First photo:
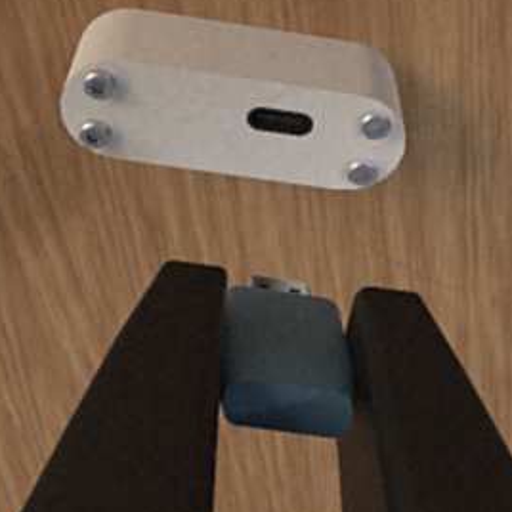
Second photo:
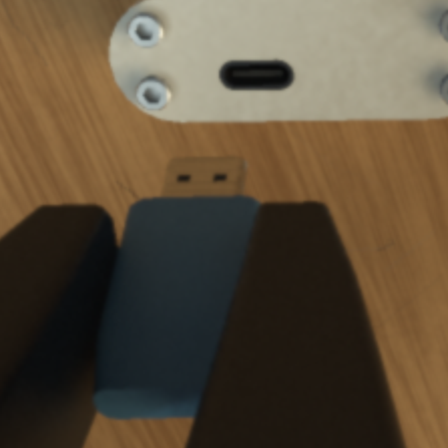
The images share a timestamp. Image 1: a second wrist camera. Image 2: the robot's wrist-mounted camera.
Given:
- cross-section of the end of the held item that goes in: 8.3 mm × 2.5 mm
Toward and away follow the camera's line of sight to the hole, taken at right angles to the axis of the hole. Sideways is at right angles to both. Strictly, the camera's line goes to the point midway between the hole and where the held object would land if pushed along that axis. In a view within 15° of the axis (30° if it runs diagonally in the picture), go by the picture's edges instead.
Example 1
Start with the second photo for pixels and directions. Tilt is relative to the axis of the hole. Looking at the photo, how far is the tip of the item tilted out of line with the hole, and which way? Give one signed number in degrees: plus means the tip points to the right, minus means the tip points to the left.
-11°

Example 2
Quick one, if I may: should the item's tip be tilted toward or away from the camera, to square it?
Away

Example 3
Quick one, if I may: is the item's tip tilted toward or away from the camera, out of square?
Toward

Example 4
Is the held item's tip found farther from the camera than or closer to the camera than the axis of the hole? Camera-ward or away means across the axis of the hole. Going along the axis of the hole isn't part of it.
closer

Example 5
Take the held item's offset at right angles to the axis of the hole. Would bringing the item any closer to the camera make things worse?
Yes

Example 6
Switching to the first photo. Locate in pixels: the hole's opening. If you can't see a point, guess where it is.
(280, 121)

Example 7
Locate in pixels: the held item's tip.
(276, 287)

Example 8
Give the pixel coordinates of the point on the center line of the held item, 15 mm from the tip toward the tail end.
(281, 342)

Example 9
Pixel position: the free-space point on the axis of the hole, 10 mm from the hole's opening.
(279, 161)

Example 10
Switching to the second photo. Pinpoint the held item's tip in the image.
(207, 163)

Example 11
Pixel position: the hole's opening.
(256, 75)

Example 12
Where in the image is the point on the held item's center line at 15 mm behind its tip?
(188, 275)

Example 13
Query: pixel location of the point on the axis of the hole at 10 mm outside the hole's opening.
(244, 100)

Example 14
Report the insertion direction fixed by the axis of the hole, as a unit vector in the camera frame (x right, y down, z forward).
[0.00, -0.38, 0.92]

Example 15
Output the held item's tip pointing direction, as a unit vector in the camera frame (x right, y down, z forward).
[-0.03, -0.70, 0.72]

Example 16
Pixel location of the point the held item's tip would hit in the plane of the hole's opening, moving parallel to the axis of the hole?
(256, 65)

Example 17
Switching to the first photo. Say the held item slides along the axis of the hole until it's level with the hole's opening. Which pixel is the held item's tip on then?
(278, 129)
